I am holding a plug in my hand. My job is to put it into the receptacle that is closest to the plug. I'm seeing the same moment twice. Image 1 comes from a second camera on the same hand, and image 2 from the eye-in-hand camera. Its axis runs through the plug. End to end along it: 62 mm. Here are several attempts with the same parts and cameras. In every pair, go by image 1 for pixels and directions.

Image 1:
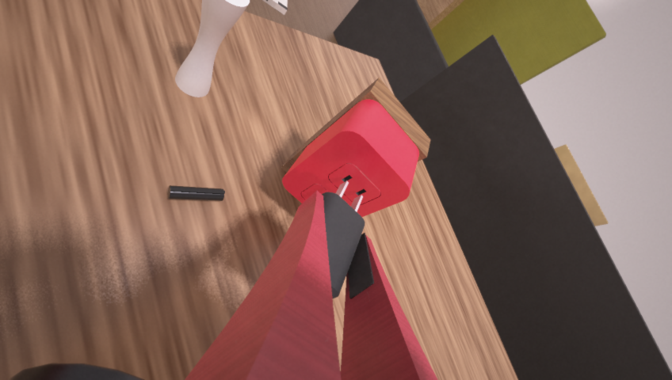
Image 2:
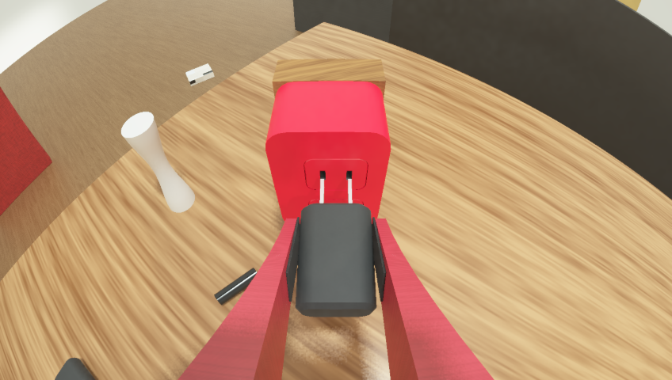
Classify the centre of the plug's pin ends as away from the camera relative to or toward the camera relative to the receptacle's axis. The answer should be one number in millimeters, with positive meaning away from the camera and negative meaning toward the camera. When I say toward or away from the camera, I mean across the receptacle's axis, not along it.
0.0

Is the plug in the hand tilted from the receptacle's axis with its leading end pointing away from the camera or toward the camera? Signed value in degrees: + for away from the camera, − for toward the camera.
0

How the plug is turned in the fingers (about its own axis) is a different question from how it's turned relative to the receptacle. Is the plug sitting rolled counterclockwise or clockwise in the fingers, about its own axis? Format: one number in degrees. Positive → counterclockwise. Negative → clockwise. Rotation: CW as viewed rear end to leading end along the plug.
0
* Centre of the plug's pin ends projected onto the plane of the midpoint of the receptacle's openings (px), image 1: [354, 185]

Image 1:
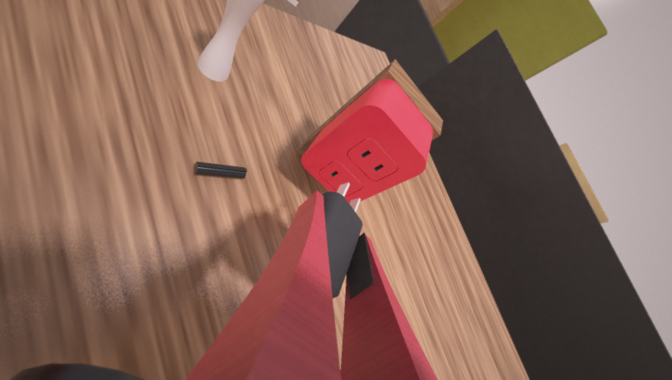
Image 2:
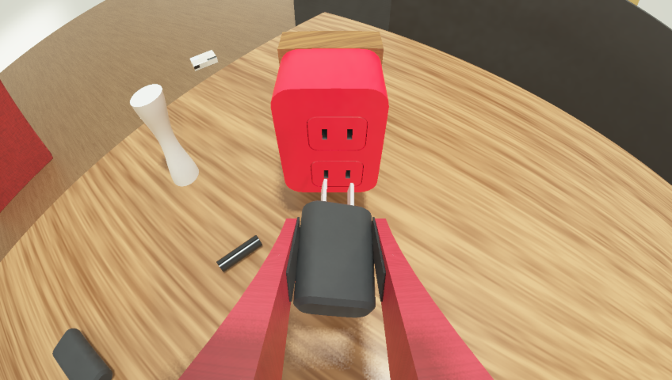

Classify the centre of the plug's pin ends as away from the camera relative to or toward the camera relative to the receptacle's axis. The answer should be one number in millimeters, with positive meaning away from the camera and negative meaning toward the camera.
8.0

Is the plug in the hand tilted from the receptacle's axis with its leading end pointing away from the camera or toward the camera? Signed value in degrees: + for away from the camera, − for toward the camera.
4

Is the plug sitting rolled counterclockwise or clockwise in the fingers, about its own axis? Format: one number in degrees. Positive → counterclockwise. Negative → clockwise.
-12
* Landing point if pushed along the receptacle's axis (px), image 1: [362, 166]
